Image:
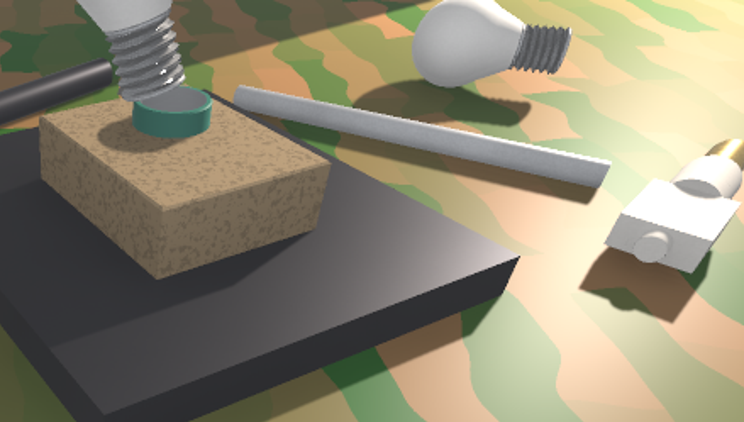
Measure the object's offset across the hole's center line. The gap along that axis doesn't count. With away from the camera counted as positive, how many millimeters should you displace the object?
13.5 mm

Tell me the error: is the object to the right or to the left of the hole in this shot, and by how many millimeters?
To the left, 5.1 millimeters

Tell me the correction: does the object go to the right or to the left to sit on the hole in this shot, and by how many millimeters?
To the right, 5.1 millimeters

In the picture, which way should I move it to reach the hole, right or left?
right

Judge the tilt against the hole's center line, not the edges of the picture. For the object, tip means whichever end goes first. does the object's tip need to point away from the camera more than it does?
yes

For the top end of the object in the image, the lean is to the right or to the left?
left
